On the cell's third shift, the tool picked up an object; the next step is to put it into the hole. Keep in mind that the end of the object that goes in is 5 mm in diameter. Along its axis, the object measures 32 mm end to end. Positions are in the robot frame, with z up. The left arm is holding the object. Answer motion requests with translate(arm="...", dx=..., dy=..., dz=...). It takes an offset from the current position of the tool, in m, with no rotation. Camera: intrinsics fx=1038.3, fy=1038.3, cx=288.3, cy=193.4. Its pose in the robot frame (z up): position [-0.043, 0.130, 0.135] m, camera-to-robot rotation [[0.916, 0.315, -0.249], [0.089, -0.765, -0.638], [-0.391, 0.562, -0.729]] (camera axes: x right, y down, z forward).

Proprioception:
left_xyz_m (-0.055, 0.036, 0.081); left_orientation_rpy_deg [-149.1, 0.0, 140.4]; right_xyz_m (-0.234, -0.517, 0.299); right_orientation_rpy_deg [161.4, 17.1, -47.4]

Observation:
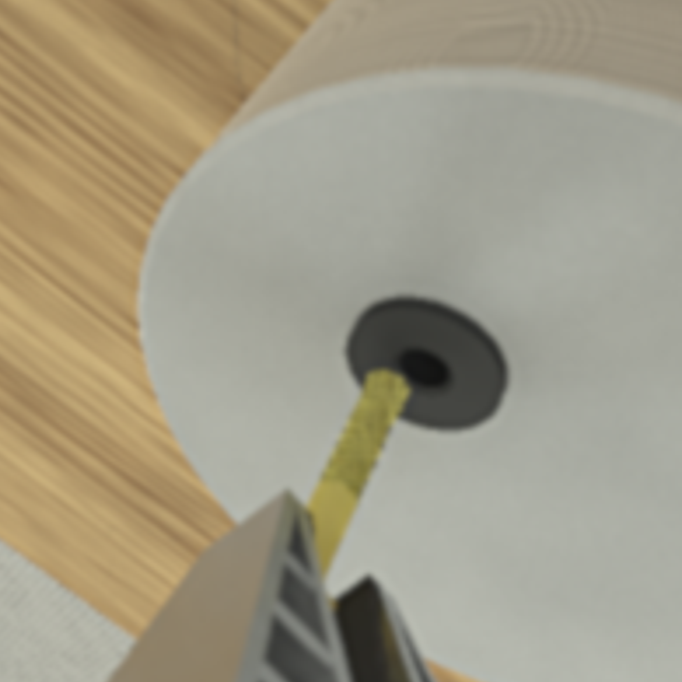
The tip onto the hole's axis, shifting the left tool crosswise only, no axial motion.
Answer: translate(arm="left", dx=0.003, dy=0.002, dz=0.000)

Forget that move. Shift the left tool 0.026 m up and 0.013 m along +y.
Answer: translate(arm="left", dx=0.000, dy=0.013, dz=0.026)

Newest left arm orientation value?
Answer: [-149.1, 0.0, 140.4]
